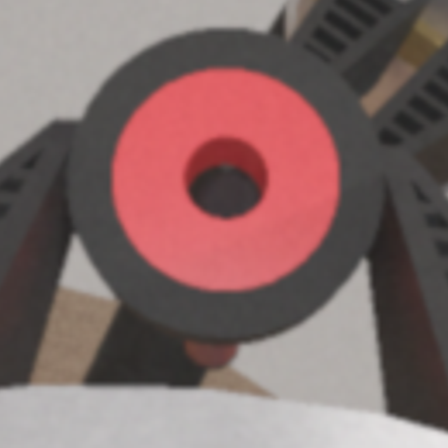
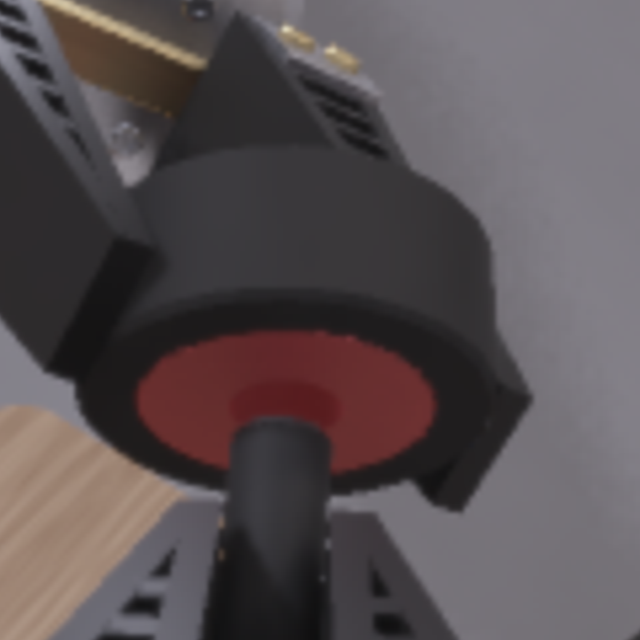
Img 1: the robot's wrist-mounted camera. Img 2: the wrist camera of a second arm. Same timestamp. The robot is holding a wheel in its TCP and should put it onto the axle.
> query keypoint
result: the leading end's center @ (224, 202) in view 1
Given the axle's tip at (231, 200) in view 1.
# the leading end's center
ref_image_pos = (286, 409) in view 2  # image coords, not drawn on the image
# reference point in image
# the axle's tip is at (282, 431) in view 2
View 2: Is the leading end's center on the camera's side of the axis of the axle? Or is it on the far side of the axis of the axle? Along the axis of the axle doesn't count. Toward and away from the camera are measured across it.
far side
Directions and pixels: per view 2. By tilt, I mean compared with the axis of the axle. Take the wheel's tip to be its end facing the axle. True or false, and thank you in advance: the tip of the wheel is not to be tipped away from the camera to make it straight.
False
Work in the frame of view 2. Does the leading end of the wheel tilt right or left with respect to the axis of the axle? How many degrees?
right, 3°
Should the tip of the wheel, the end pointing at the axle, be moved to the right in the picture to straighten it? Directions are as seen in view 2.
No
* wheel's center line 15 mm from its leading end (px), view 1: (225, 179)
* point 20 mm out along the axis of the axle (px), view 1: (237, 153)
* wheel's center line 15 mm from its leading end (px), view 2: (289, 277)
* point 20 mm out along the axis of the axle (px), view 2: (297, 245)
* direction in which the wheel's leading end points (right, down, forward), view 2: [-0.02, 0.89, -0.45]
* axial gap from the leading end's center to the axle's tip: 3.0 mm
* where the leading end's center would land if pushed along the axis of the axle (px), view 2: (283, 438)
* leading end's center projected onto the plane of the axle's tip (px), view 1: (223, 208)
